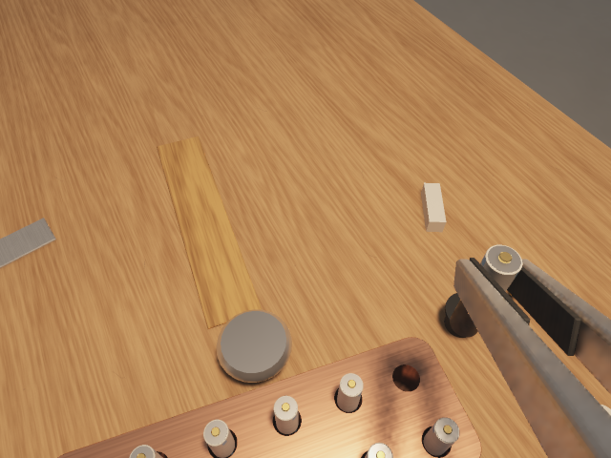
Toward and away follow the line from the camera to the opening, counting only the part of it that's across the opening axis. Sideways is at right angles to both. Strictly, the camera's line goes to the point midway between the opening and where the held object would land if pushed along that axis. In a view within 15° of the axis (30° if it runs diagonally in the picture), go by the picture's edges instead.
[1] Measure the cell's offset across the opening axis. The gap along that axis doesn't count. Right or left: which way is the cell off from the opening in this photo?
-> It's off to the right.
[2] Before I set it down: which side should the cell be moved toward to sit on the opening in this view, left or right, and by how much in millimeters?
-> Left, 9.6 millimeters
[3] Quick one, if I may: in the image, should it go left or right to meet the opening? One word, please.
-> left
